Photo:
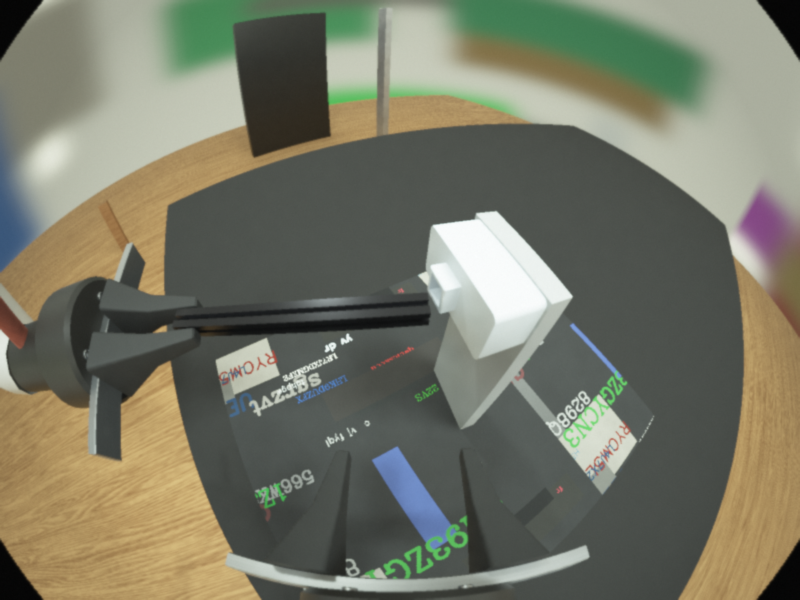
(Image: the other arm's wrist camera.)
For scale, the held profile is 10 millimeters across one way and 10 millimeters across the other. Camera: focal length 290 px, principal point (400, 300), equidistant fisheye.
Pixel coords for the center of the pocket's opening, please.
(435, 290)

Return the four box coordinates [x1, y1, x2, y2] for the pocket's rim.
[429, 272, 442, 307]

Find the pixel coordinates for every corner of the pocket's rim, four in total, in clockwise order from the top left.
(431, 272), (442, 290), (438, 307), (429, 289)

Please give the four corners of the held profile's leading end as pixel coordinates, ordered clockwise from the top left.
(427, 292), (431, 313), (428, 325), (425, 305)

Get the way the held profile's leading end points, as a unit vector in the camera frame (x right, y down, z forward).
[1.00, -0.06, 0.05]

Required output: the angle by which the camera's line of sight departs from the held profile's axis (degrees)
82°

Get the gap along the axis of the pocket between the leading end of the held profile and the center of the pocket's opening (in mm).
4.6 mm

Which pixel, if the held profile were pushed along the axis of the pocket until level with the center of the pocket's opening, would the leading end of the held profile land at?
(438, 306)

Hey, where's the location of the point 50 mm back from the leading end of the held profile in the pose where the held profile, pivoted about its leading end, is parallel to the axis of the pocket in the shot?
(308, 337)

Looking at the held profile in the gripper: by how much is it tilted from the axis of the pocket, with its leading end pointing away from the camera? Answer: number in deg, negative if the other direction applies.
-10

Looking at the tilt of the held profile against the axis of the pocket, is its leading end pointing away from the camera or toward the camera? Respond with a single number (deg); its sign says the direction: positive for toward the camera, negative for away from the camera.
+10

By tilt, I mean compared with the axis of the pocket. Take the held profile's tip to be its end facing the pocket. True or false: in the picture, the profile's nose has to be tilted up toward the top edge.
True

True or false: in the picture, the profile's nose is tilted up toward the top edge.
False

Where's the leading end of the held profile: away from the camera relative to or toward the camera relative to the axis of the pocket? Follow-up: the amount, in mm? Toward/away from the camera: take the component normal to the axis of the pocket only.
Away, 0.9 mm

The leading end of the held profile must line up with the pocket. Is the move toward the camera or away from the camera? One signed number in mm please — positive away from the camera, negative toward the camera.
-0.9

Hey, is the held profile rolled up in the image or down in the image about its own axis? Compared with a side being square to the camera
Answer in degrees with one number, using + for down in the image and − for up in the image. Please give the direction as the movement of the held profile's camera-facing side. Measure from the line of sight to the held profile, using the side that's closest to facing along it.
-31
